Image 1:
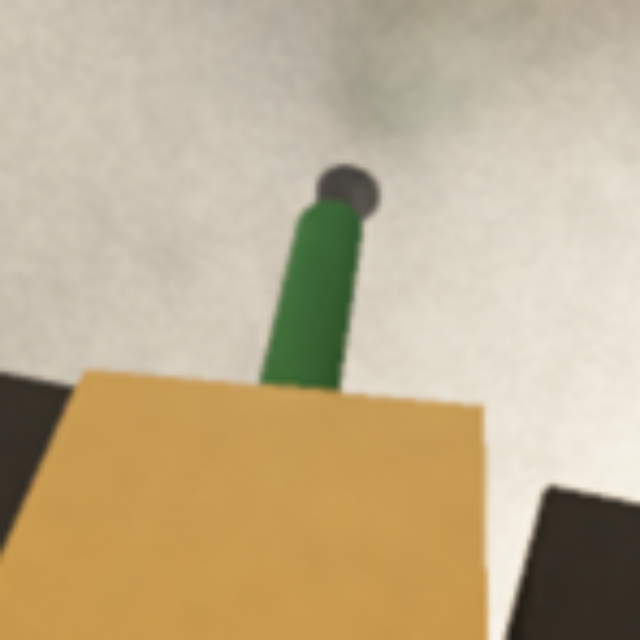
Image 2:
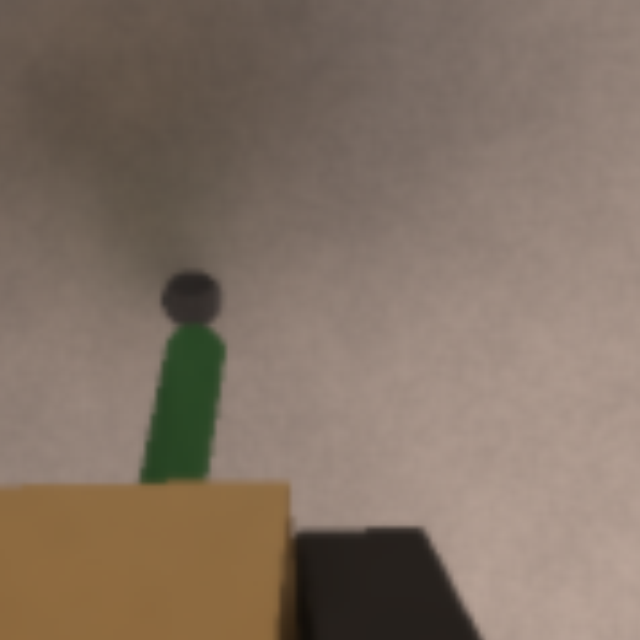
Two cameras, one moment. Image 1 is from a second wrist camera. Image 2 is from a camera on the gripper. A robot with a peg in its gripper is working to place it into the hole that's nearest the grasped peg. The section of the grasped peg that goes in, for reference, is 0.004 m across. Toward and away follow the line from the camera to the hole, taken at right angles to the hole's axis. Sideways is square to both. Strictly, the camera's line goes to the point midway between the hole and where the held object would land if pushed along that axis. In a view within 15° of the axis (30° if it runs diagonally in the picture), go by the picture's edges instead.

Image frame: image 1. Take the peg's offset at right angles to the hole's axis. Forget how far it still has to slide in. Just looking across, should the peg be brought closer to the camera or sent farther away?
farther away

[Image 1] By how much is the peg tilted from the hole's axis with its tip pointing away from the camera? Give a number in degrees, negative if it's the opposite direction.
6

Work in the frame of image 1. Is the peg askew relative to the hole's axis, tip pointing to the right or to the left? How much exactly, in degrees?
5° left

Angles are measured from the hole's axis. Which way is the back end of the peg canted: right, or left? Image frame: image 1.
It's canted right.
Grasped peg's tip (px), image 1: x=329, y=231
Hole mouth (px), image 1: x=347, y=194
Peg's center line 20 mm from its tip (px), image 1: x=297, y=400
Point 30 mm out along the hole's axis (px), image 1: x=226, y=477
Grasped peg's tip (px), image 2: x=195, y=351
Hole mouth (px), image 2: x=192, y=299
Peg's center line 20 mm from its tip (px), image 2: x=170, y=498
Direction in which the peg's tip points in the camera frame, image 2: [0.12, -0.38, 0.92]
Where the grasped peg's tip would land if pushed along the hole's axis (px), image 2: x=192, y=315
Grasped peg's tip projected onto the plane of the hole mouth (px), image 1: x=351, y=179

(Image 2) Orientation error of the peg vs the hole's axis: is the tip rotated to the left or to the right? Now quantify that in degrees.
7° right
